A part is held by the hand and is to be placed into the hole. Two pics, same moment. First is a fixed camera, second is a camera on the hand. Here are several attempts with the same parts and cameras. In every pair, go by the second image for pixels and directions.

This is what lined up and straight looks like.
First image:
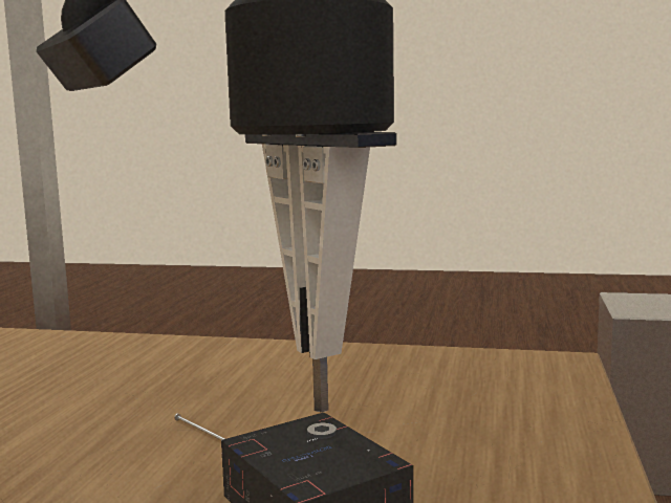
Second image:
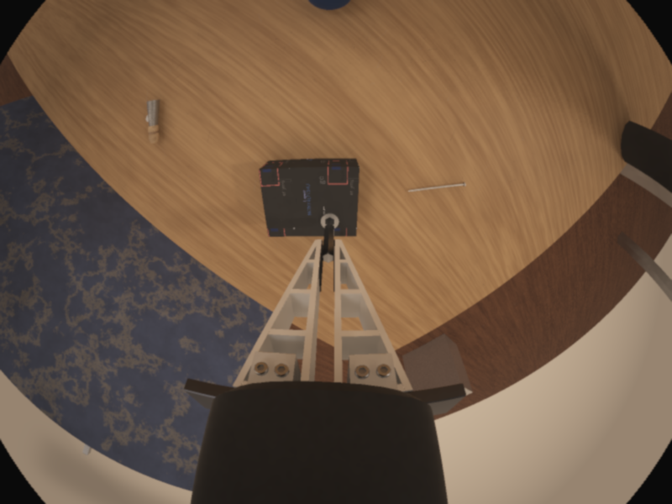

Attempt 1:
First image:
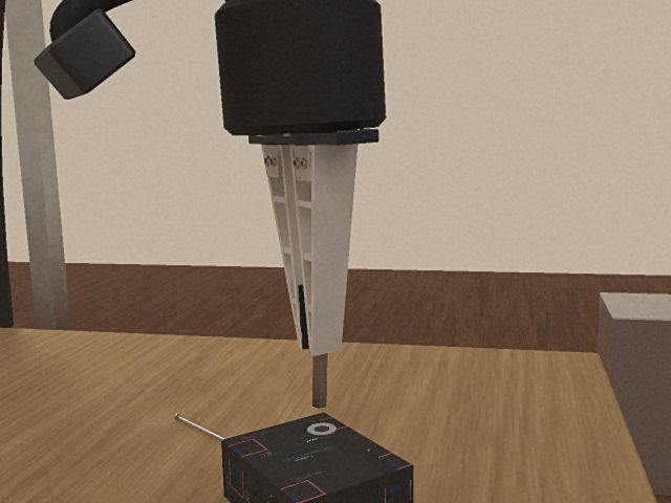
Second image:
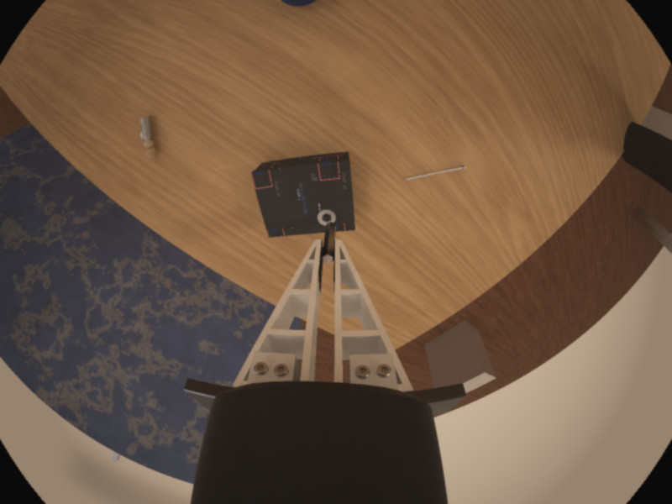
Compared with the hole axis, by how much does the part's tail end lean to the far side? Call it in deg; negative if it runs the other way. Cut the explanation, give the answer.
2

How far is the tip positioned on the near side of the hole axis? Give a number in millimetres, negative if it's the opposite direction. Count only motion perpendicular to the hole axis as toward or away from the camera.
-0.6
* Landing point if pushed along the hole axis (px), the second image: (331, 219)
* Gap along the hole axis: 11.4 mm
